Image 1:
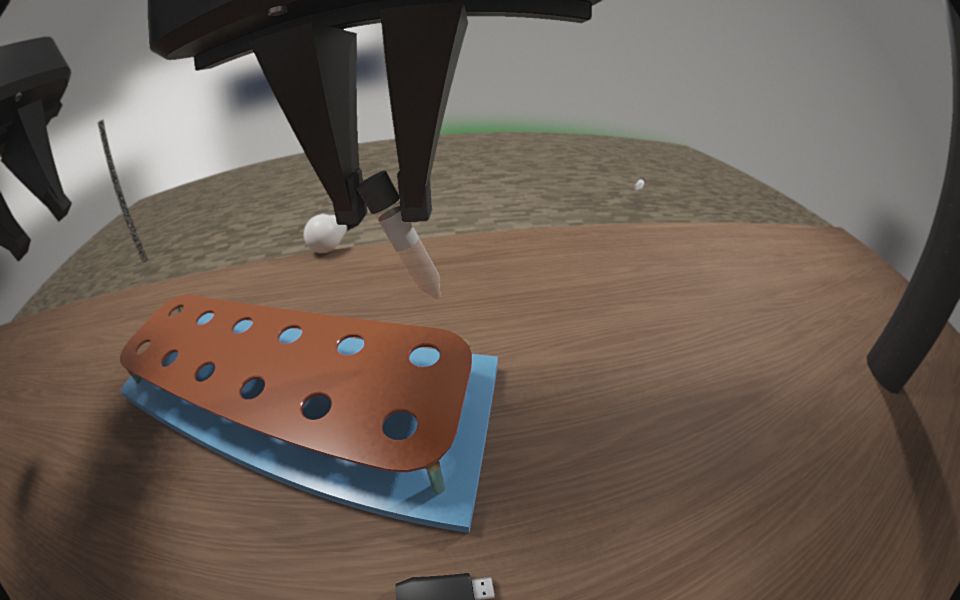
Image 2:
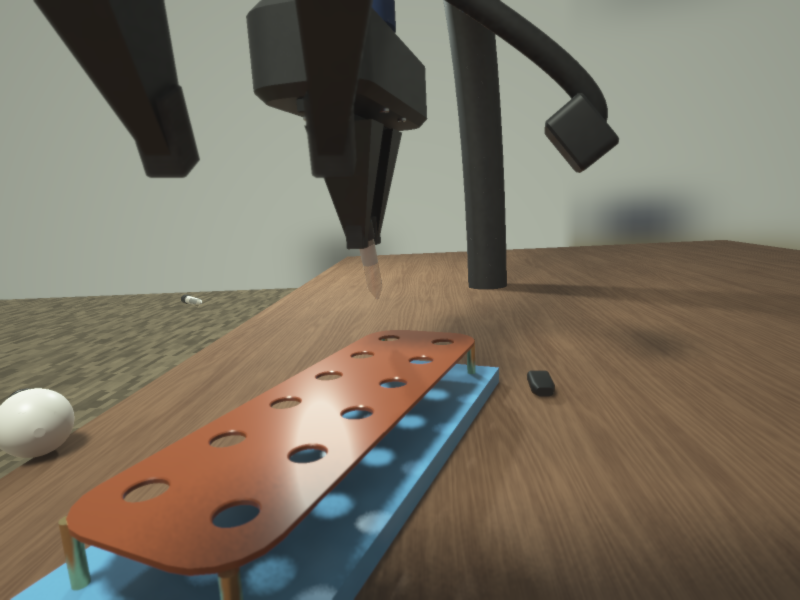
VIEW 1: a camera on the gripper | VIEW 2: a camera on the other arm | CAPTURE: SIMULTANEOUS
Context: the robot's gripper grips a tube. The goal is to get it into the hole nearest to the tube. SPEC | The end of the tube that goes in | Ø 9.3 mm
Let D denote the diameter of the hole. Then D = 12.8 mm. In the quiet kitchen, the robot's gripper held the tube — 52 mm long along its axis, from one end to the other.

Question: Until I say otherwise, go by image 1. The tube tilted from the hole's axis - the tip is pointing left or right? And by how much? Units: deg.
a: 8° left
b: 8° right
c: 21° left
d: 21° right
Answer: d
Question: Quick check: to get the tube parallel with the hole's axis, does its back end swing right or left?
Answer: right
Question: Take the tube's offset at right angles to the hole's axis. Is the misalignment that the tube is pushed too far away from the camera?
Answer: Yes
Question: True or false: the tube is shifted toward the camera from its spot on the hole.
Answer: False
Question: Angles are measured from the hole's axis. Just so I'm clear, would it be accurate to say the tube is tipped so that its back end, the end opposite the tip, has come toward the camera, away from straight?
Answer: No
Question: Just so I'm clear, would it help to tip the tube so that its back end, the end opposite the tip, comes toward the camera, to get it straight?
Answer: Yes
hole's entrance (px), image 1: [424, 354]
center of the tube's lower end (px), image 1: [437, 297]
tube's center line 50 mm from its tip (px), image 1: [373, 182]
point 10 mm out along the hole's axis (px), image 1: [421, 336]
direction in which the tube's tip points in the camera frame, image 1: [0.37, 0.74, 0.56]
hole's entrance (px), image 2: [389, 338]
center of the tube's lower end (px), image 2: [377, 298]
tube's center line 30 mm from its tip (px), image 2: [368, 255]
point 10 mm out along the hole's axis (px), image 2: [388, 322]
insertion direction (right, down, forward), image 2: [0.05, 0.98, 0.18]
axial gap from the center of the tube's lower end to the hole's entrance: 23.3 mm
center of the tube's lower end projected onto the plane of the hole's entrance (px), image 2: [379, 334]
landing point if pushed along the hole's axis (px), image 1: [441, 340]
